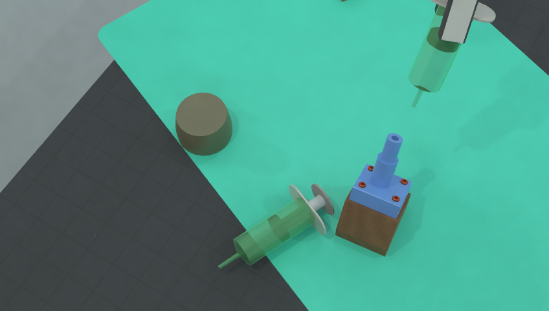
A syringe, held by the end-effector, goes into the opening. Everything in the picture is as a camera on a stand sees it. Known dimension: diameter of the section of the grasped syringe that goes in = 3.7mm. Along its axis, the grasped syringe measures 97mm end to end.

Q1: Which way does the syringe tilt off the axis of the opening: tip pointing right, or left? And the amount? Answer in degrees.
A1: Left, 4 degrees
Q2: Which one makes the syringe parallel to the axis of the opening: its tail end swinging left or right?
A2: Left
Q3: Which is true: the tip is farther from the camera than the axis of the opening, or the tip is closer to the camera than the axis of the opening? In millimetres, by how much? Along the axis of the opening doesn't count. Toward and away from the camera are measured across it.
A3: Farther, 9 mm
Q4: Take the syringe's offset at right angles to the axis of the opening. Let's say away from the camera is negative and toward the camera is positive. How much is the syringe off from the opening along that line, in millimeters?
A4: -9 mm
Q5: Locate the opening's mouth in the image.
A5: (395, 138)
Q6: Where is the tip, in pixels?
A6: (413, 106)
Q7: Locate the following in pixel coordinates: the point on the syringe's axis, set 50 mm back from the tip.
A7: (440, 45)
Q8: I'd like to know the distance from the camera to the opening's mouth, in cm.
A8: 52.9 cm
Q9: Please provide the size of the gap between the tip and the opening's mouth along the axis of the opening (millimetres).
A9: 24 mm
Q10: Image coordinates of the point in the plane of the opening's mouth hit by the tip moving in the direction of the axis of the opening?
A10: (403, 133)
